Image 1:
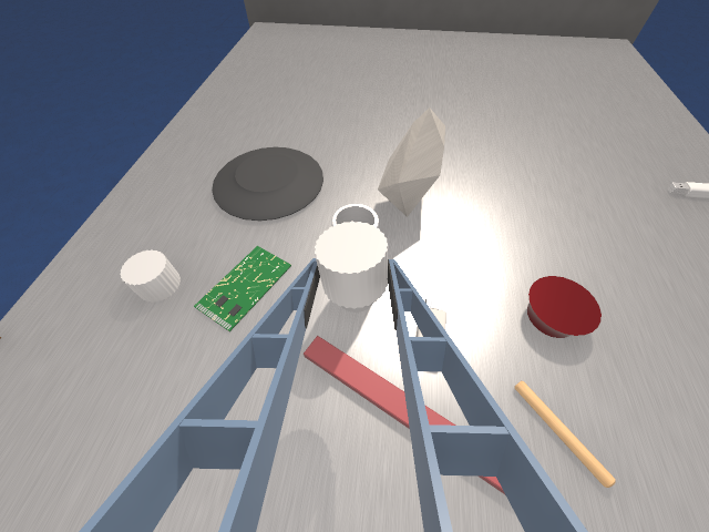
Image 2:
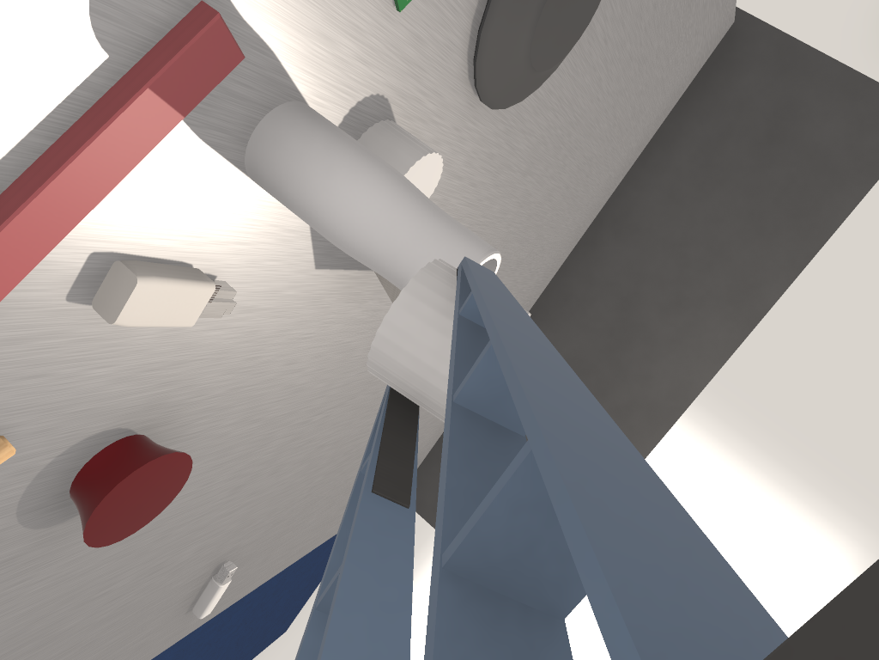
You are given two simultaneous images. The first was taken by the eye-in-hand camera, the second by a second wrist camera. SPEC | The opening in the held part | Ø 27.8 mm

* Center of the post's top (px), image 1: (355, 219)
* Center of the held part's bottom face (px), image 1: (355, 281)
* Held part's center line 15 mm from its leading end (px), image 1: (352, 260)
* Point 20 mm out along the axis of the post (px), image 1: (355, 192)
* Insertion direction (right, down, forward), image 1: [0.01, 0.59, 0.81]
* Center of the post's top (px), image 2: (473, 289)
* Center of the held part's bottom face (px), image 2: (406, 316)
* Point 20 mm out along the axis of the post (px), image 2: (527, 330)
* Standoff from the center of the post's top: 2 mm
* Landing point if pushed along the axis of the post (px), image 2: (400, 311)
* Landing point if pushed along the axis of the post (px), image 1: (355, 283)

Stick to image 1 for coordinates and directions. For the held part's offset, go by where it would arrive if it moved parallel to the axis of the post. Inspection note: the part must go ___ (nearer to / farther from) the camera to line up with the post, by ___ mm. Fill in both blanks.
Farther from, 43 mm

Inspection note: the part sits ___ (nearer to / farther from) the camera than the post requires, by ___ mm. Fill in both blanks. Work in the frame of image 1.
Nearer to, 43 mm

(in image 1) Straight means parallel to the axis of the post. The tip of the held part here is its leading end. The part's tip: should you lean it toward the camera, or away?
away

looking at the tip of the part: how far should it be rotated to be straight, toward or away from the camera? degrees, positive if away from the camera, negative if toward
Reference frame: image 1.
+5.7°

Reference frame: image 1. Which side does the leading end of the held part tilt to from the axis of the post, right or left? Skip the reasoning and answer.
Right

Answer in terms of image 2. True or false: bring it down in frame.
False
